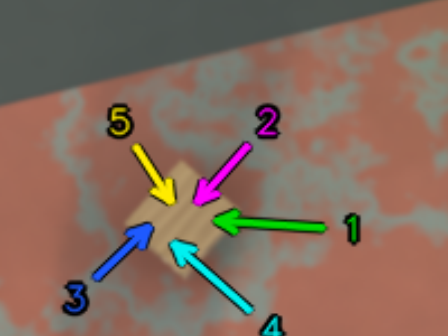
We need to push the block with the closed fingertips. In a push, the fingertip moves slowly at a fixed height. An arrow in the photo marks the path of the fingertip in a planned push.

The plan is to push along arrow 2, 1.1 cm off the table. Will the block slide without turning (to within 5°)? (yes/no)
yes
